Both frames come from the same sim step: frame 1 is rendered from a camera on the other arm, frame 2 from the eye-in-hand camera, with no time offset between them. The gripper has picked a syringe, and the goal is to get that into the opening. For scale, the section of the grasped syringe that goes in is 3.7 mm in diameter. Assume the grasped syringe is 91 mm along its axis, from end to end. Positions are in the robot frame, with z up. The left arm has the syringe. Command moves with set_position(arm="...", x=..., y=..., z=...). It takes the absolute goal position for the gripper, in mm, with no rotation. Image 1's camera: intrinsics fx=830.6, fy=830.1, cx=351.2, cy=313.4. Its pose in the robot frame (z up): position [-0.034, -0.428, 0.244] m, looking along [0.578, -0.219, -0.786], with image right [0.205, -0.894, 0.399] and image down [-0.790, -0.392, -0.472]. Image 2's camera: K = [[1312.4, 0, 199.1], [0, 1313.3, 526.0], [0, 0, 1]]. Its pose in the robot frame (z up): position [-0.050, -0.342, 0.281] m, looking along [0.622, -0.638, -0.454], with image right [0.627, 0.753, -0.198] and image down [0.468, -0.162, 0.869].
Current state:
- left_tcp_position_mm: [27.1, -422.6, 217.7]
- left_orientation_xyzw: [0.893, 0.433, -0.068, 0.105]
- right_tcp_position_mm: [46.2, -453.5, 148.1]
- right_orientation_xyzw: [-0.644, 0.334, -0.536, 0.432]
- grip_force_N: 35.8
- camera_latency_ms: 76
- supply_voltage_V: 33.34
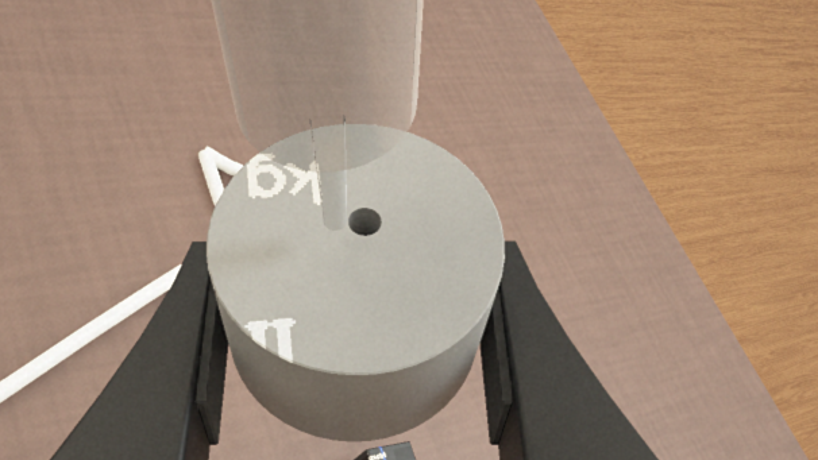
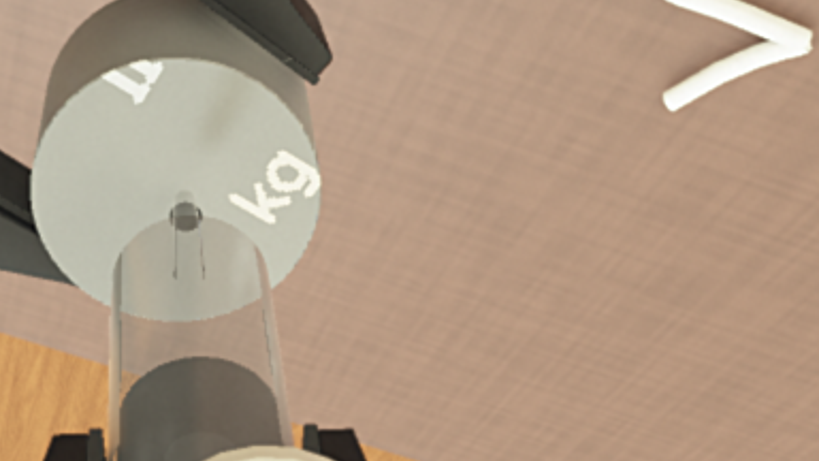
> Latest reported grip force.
35.8 N
